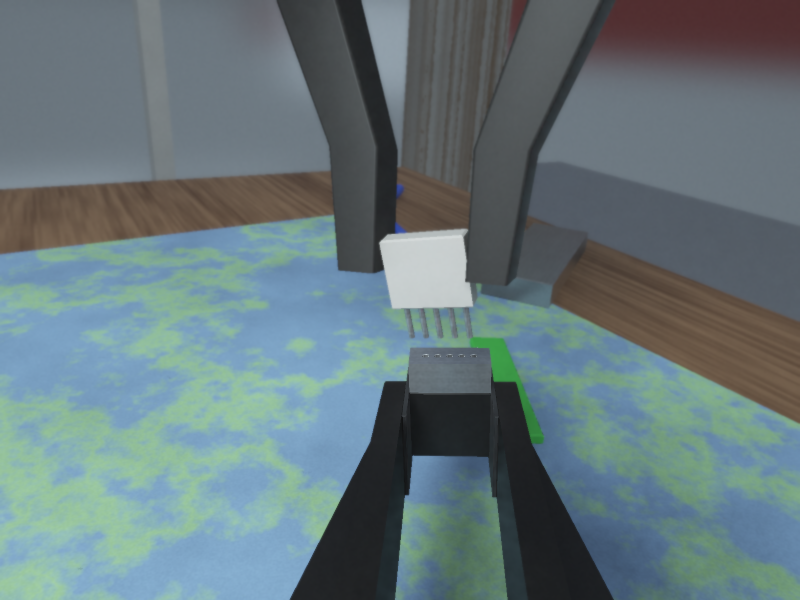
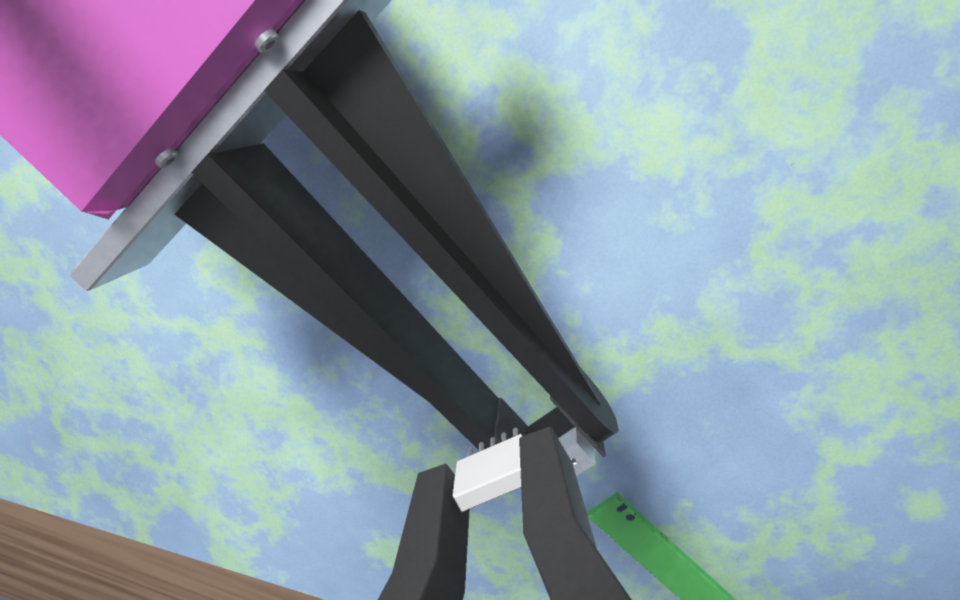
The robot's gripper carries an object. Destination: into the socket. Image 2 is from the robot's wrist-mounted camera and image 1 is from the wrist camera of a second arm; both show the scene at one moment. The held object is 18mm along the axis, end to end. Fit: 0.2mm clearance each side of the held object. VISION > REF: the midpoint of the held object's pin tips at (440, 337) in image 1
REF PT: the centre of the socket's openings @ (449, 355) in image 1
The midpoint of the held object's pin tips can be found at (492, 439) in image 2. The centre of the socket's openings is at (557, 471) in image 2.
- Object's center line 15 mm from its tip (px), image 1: (426, 253)
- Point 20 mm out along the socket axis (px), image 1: (449, 267)
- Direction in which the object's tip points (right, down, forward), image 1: [0.18, 0.91, 0.38]
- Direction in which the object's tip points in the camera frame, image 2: [0.02, -0.24, 0.97]
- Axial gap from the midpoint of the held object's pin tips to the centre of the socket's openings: 16.2 mm
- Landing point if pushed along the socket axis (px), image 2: (500, 401)
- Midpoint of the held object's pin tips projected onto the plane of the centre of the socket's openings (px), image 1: (441, 417)
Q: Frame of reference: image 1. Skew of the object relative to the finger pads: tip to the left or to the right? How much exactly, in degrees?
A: Right, 8°
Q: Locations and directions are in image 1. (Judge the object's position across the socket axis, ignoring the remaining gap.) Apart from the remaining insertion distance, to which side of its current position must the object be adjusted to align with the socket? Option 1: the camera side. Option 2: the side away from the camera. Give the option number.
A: 2
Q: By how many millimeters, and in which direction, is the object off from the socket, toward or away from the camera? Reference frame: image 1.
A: 22.5 mm toward the camera
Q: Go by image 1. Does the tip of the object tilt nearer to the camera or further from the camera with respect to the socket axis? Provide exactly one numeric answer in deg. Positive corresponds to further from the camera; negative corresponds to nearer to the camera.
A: -1
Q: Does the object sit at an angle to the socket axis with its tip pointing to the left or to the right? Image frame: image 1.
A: Right
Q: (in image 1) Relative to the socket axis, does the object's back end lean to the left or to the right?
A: Left
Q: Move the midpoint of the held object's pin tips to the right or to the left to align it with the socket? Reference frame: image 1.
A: Right
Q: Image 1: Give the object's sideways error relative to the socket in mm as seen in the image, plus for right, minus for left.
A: -1.7 mm
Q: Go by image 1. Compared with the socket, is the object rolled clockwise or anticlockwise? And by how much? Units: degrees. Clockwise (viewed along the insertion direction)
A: Clockwise, 15°
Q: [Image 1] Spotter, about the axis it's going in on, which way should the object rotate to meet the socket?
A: Counterclockwise
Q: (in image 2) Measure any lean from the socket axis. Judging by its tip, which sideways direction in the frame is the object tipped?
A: Left
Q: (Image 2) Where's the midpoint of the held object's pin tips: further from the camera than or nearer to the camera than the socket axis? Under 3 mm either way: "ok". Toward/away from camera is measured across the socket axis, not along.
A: Nearer
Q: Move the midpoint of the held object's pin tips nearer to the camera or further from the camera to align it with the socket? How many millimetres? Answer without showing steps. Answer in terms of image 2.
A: Further, 17.2 mm
